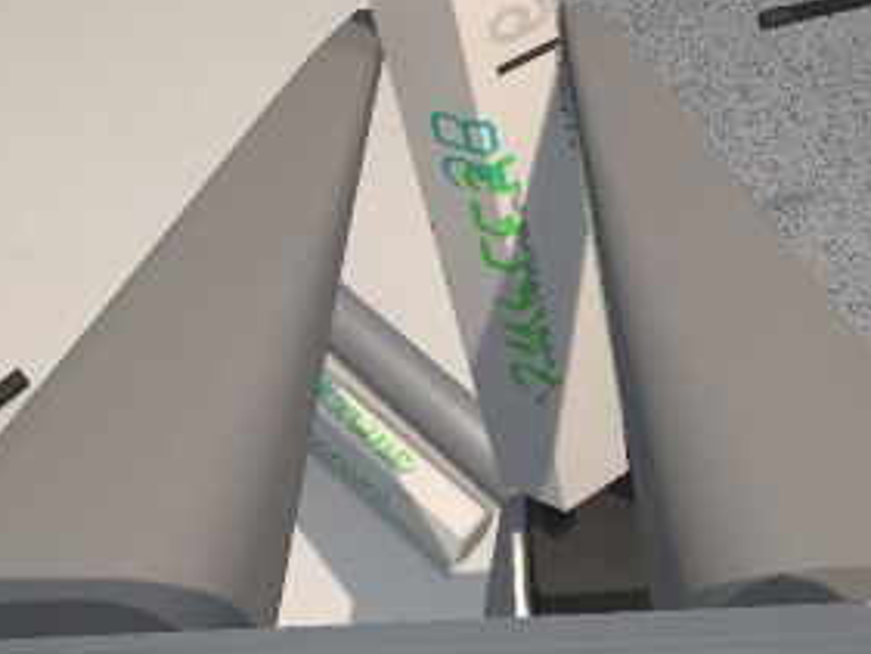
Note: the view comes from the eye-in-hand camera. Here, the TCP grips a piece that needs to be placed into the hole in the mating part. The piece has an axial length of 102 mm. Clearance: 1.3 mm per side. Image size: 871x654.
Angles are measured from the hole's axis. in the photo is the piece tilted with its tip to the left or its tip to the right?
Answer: right

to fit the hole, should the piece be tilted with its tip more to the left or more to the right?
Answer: left

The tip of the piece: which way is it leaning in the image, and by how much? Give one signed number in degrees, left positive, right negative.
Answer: -10.0°

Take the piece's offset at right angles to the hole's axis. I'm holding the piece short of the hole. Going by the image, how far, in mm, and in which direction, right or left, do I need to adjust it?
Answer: 7.0 mm, right

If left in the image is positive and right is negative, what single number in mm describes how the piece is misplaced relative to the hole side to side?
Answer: +7.0 mm

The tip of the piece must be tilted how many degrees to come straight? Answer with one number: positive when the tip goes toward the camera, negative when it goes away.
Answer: -6.1°

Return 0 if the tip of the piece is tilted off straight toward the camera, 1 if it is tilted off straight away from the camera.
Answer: 0

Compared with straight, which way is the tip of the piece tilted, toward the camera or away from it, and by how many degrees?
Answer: Toward the camera, 6.1°

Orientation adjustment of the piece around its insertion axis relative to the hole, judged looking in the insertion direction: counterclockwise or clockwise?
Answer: counterclockwise
